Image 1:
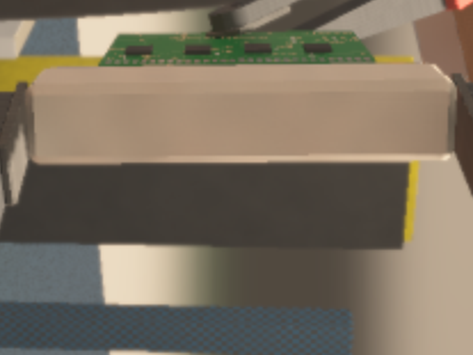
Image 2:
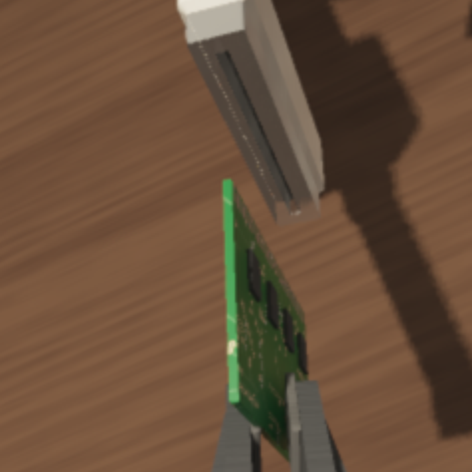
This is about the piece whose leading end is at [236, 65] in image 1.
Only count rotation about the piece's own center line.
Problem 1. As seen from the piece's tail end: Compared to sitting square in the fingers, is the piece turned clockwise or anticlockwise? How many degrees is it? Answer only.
Anticlockwise, 15°
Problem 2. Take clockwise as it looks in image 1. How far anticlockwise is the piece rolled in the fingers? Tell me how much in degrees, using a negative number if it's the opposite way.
-15
